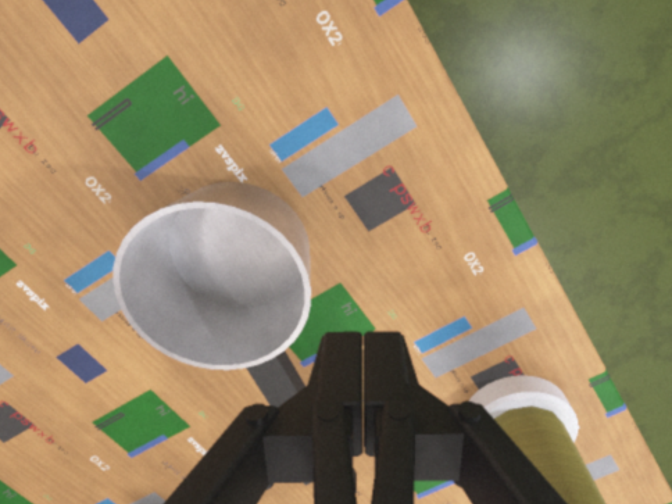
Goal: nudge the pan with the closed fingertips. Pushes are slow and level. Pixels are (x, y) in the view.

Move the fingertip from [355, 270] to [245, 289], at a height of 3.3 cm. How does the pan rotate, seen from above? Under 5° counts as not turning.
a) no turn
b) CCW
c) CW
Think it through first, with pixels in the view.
In the view, it goes mostly left.
The center of mass is at [238, 280]. Projected to the push's height, it's at [234, 288].
The push's line passes through the center of mass.
Pushing left, through the center of mass, slides it with almost no turn.
Answer: a
